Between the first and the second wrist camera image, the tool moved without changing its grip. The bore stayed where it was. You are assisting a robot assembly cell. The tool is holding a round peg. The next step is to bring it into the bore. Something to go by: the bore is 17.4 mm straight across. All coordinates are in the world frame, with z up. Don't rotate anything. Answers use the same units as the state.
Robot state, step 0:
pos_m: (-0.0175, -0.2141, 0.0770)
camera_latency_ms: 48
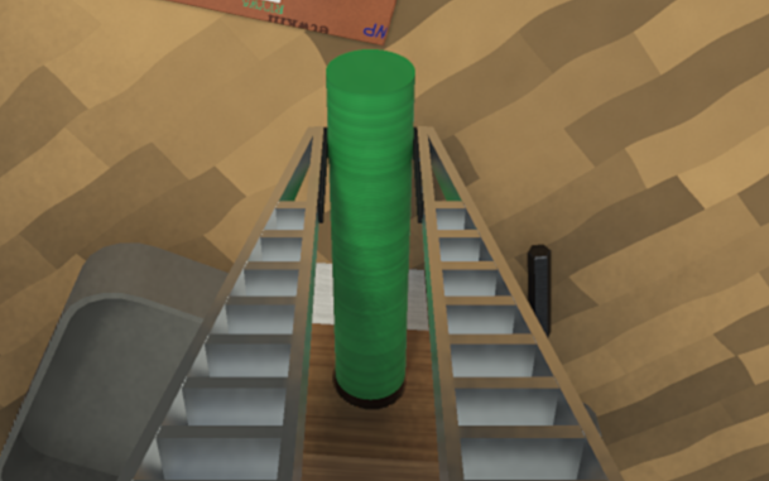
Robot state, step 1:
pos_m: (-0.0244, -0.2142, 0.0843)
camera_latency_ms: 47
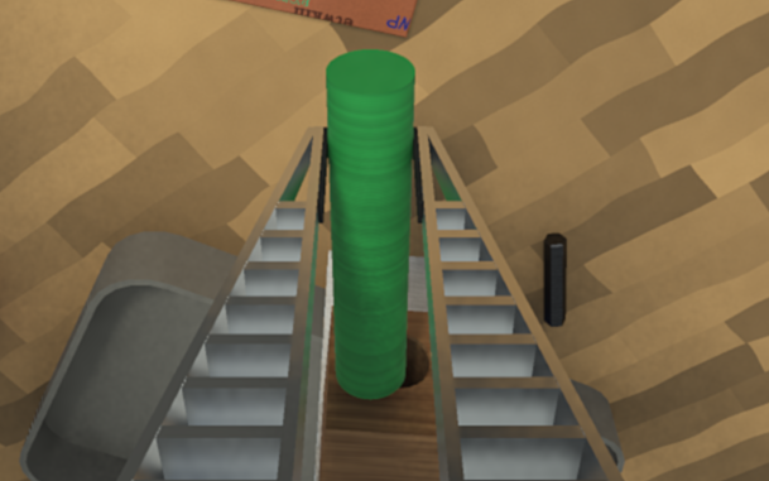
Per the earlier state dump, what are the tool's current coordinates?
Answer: (-0.0244, -0.2142, 0.0843)
